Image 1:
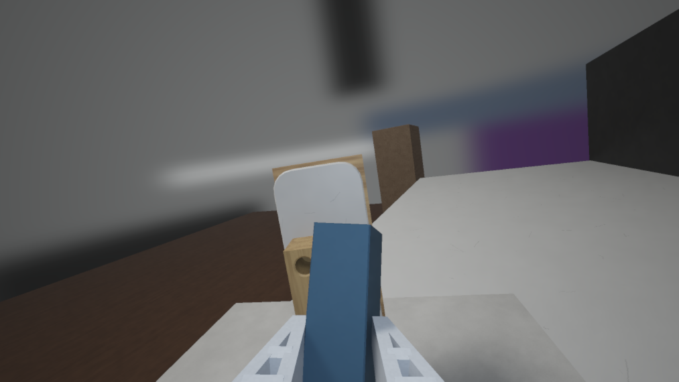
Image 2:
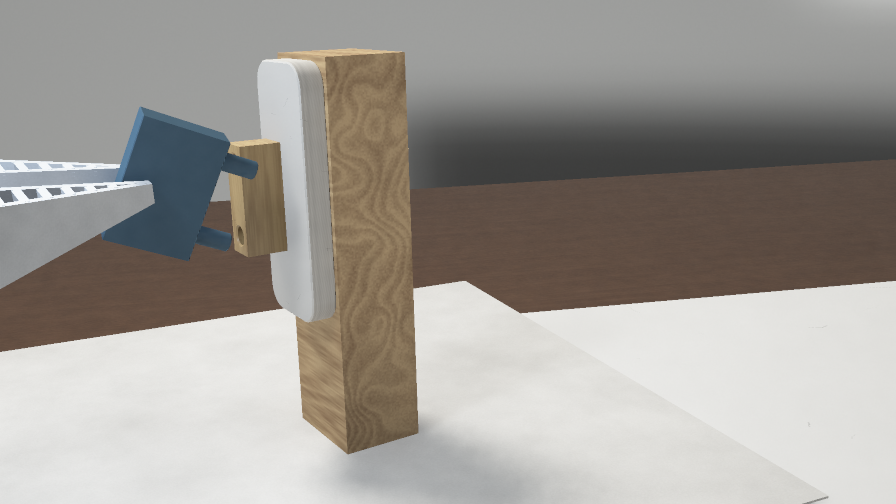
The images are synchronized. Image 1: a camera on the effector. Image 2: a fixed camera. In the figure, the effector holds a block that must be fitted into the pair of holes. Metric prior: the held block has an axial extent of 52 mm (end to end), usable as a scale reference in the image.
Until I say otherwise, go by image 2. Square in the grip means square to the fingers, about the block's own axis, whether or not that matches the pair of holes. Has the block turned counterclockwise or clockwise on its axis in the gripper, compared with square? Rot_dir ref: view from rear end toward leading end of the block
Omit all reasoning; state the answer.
Clockwise

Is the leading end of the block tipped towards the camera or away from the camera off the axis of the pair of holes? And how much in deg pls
Towards, 3°

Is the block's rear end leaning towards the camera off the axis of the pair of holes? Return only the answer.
No

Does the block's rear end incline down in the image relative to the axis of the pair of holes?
No

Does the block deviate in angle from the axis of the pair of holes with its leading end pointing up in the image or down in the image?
Down

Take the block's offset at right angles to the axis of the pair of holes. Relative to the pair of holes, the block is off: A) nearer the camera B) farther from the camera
A

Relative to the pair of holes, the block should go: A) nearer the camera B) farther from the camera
B

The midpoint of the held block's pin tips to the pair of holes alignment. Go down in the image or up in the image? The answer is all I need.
Up

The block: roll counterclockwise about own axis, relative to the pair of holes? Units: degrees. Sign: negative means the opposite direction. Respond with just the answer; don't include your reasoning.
-10

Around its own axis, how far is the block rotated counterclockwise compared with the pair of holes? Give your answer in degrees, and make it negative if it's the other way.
-10
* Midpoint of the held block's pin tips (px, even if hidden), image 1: (365,298)
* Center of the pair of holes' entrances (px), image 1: (310,300)
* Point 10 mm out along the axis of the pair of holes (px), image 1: (306,312)
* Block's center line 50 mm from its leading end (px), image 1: (336,327)
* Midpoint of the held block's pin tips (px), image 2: (242,207)
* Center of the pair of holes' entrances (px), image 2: (236,200)
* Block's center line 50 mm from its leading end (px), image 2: (125,174)
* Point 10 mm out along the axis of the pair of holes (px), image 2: (215,202)
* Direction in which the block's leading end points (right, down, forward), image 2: [0.85, 0.25, 0.46]
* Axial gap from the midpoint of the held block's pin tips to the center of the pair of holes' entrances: 7.5 mm
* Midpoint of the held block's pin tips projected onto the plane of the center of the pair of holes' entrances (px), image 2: (258,204)
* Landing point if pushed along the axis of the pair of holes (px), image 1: (364,289)

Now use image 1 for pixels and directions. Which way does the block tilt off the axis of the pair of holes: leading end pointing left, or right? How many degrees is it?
Right, 13°
